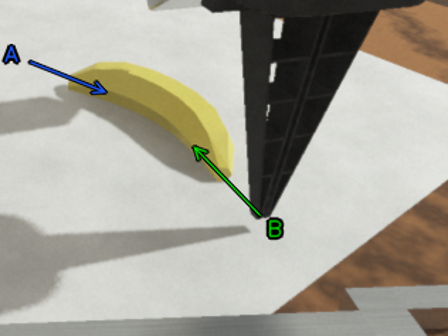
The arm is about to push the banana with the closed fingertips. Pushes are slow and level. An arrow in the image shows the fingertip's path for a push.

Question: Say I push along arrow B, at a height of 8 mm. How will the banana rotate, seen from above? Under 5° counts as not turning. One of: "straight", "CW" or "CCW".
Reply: straight
